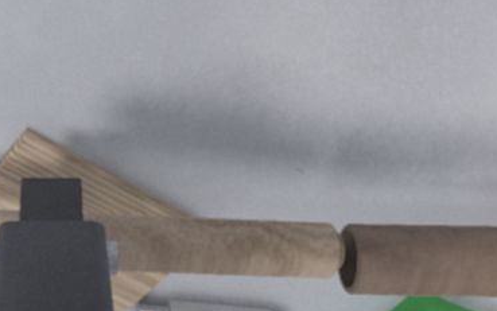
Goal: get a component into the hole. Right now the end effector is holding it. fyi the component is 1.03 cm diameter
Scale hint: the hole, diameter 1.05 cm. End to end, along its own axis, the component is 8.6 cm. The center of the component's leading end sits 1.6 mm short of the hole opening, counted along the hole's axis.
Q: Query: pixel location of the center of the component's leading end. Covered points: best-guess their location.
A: (336, 250)
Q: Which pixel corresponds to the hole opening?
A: (347, 258)
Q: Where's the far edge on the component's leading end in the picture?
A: (328, 250)
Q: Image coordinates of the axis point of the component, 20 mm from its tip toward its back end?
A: (231, 247)
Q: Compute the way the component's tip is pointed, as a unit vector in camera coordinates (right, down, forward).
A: [0.99, 0.05, 0.10]
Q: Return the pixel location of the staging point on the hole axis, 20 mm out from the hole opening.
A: (237, 257)
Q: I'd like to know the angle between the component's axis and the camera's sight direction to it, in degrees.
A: 66°
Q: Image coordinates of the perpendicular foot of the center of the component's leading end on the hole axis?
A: (338, 258)
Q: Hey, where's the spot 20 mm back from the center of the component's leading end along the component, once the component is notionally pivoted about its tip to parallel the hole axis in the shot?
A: (227, 249)
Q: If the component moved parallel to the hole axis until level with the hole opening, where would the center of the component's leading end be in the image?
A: (345, 251)
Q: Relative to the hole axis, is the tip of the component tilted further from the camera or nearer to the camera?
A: Further
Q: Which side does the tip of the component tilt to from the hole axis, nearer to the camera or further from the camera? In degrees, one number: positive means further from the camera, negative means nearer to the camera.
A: +7
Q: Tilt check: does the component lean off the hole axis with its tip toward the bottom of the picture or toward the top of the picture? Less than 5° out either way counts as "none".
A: none
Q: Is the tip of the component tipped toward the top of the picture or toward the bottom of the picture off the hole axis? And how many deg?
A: Down, 1°
